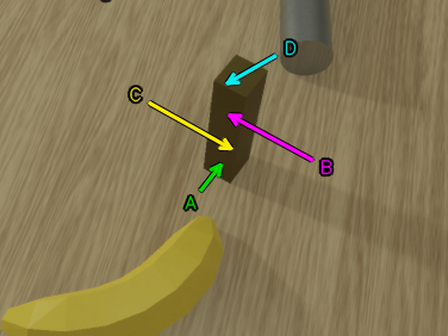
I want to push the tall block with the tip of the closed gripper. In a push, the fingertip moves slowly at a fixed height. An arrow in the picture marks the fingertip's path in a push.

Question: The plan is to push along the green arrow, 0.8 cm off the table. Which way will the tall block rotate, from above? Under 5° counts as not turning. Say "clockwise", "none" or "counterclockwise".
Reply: none

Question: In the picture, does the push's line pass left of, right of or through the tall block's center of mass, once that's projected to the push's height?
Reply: Through it

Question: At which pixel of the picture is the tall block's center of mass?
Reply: [232, 123]

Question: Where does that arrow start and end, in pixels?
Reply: From [201, 190] to [220, 164]
